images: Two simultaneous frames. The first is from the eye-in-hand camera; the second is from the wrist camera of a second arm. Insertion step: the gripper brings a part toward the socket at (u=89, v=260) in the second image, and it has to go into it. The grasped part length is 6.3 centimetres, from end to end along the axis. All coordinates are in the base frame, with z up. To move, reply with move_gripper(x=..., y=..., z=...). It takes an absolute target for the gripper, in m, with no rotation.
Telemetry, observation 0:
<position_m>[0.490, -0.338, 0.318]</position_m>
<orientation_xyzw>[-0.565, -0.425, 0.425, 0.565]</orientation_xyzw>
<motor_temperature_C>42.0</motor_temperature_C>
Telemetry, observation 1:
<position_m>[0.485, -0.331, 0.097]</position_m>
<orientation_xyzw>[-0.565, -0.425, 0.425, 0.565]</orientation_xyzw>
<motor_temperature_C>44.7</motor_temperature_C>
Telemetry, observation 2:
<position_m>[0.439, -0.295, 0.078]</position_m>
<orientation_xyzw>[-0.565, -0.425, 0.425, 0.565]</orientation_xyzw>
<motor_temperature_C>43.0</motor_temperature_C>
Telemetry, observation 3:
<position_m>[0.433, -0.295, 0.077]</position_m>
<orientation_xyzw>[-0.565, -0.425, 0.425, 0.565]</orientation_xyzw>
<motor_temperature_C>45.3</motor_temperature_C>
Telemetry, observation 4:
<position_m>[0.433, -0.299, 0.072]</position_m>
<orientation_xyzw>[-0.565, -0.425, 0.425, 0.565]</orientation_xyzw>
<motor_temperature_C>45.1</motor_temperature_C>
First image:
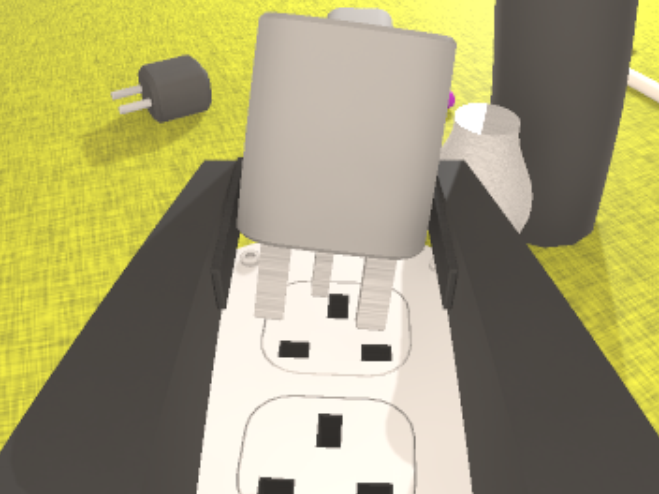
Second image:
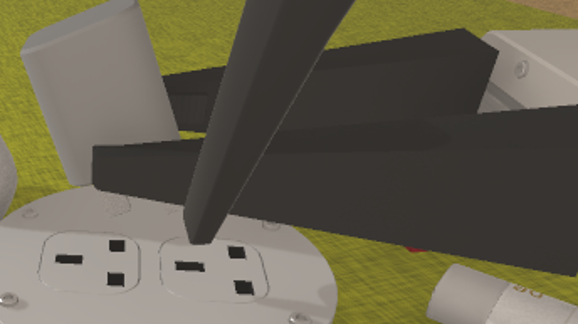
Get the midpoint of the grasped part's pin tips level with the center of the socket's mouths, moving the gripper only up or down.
move_gripper(x=0.433, y=-0.299, z=0.047)

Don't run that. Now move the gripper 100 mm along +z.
move_gripper(x=0.433, y=-0.299, z=0.172)

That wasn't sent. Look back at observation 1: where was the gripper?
[0.485, -0.331, 0.097]

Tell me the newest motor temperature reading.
45.1 C
